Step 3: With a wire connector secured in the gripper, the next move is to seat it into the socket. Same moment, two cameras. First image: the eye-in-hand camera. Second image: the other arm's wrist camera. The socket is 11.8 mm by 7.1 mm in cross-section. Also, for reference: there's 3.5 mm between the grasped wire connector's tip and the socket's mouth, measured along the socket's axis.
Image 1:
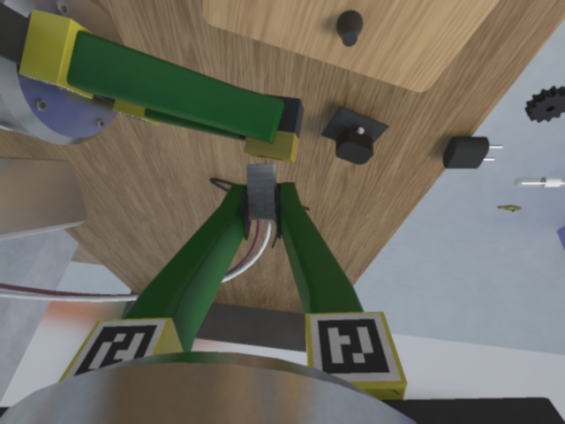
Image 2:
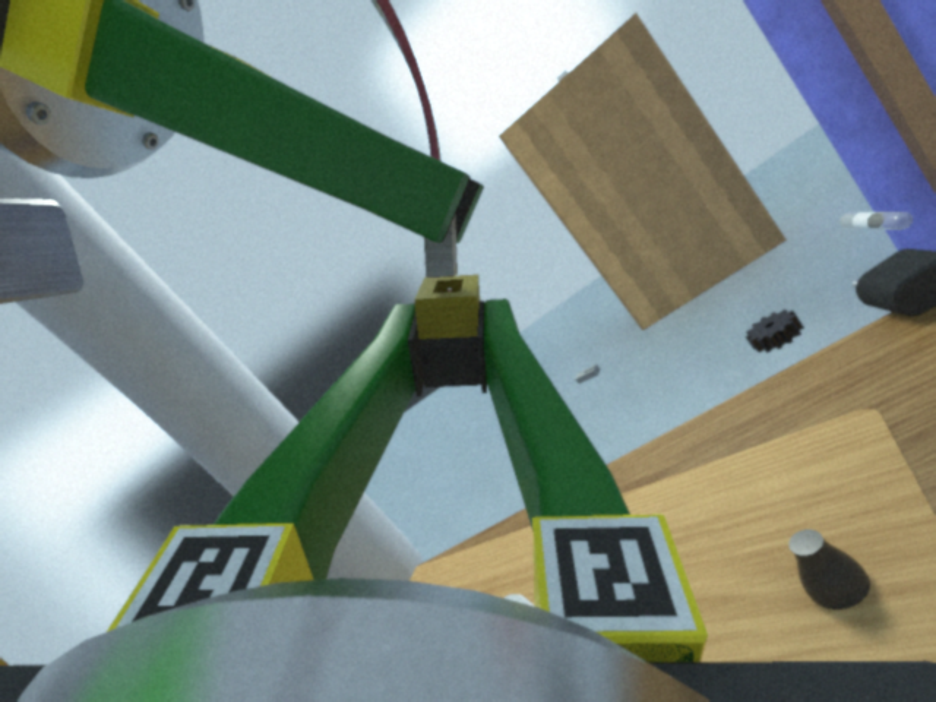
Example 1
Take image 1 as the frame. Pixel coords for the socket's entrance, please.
(270, 157)
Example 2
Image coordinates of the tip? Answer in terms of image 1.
(261, 164)
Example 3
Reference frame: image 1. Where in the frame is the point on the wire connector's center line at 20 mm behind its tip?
(263, 211)
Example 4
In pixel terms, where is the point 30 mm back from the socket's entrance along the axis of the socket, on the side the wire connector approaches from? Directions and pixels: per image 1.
(259, 226)
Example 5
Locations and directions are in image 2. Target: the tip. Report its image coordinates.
(442, 276)
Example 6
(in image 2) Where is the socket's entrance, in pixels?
(448, 285)
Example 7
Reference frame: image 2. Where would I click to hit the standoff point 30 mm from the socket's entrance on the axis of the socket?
(437, 161)
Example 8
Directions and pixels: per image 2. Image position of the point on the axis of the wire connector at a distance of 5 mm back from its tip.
(441, 255)
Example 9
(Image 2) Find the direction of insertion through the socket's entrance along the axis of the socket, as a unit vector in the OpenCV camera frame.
[0.07, 0.92, 0.39]
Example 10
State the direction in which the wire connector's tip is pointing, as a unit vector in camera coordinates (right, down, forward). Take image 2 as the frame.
[0.04, 0.98, 0.19]
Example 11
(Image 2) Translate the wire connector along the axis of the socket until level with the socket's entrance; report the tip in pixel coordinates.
(443, 289)
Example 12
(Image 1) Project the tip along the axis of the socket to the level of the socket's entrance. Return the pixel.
(262, 156)
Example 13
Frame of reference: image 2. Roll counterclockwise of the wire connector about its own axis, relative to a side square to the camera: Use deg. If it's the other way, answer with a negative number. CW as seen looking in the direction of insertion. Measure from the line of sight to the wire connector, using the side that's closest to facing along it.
-6
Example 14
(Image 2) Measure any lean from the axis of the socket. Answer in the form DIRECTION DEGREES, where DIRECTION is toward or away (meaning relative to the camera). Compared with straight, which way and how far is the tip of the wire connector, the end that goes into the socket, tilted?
toward 12
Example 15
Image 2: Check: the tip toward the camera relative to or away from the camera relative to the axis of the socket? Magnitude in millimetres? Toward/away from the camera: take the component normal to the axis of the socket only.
Toward, 3 mm
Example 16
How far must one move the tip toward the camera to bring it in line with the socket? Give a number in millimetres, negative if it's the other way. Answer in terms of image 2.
-3
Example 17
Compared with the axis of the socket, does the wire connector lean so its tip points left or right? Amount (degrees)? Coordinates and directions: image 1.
Left, 12 deg
